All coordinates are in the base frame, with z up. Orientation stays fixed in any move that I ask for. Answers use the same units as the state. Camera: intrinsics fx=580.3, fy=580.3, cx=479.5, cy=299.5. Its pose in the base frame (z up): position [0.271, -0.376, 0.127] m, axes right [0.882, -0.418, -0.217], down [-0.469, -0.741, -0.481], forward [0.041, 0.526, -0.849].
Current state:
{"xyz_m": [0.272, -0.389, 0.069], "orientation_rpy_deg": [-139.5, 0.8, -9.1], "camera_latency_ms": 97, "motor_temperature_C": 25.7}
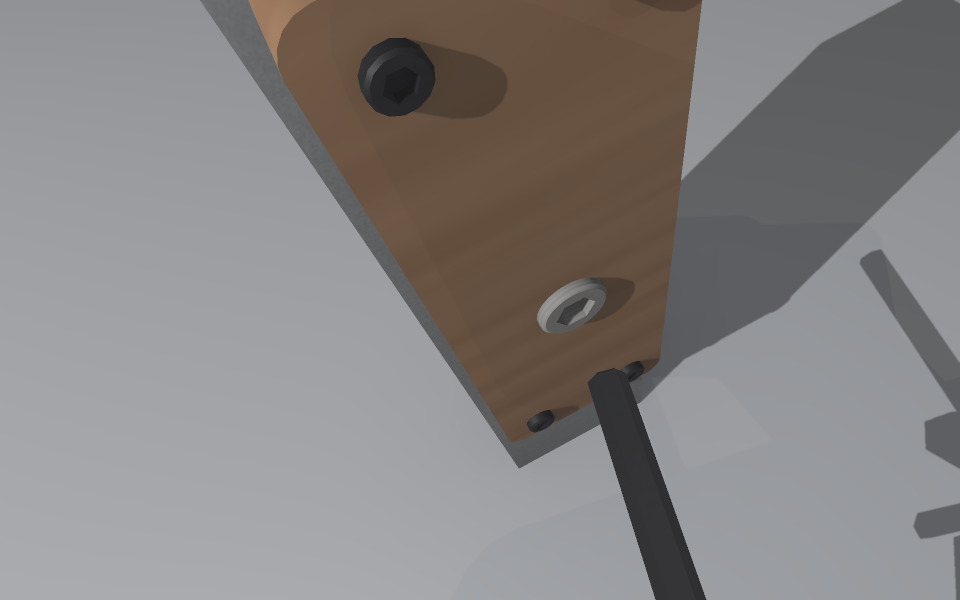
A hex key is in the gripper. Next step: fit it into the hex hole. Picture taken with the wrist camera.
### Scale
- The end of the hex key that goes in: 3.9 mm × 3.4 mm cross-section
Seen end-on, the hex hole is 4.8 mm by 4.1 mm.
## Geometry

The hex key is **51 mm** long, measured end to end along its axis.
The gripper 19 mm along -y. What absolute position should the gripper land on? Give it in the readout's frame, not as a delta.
[0.272, -0.408, 0.069]

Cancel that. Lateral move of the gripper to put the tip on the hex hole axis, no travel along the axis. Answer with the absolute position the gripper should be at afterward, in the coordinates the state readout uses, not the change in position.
[0.273, -0.389, 0.069]

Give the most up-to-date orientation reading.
[-139.5, 0.8, -9.1]
